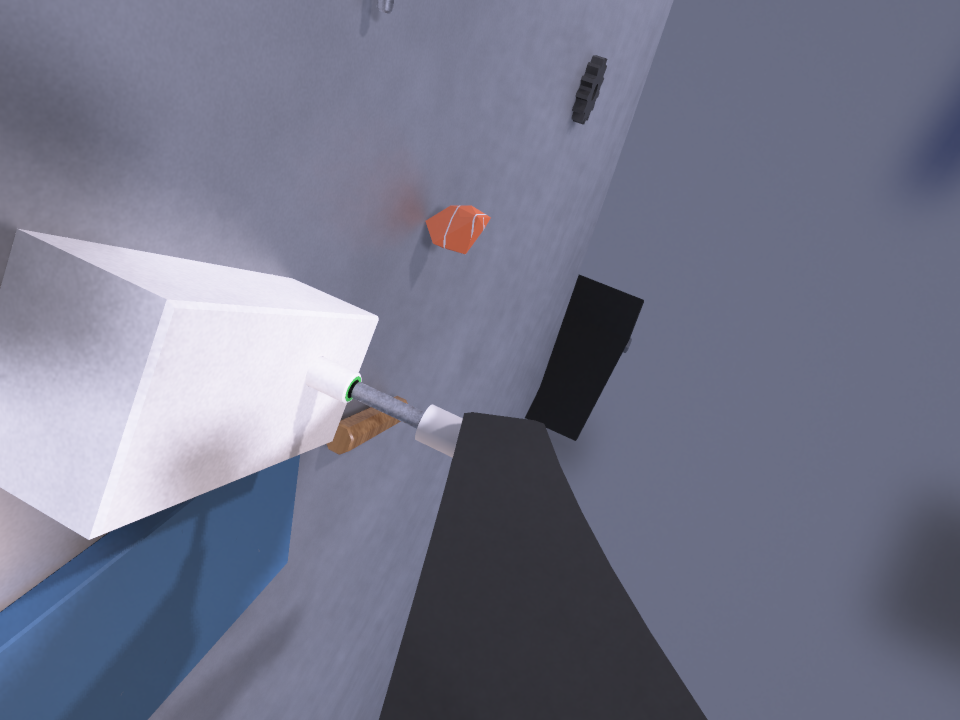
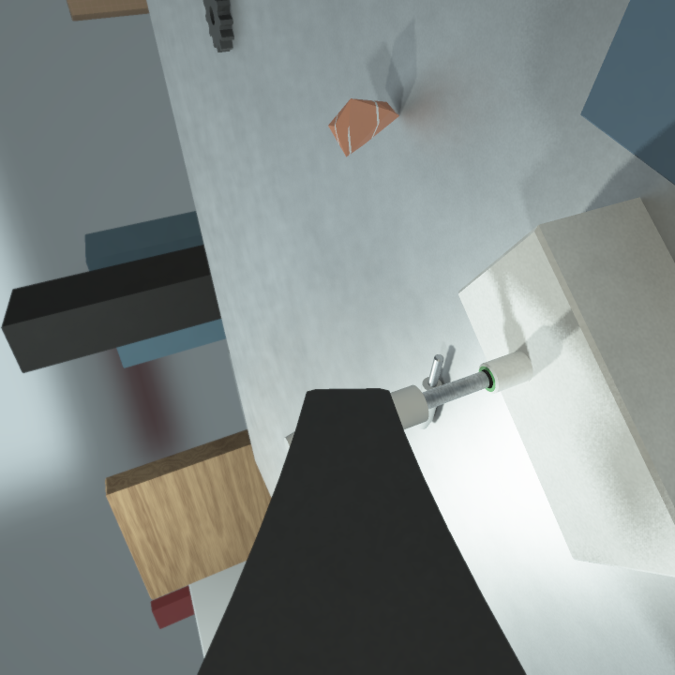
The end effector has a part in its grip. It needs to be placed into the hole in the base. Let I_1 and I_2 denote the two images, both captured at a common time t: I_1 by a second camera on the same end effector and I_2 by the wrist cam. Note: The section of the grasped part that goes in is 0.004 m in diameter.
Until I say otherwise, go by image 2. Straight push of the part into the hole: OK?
Yes. It's lined up and straight, so push it straight in.
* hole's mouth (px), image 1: (353, 388)
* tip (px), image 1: (354, 388)
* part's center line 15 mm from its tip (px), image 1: (412, 416)
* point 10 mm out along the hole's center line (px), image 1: (391, 407)
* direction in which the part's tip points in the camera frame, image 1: [-0.90, -0.40, 0.18]
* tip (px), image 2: (486, 378)
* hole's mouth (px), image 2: (486, 378)
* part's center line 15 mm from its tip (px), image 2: (430, 399)
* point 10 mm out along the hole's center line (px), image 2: (450, 392)
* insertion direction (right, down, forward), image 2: [0.92, -0.28, 0.29]
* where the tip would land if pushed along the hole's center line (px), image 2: (486, 378)
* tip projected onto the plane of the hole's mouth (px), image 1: (353, 388)
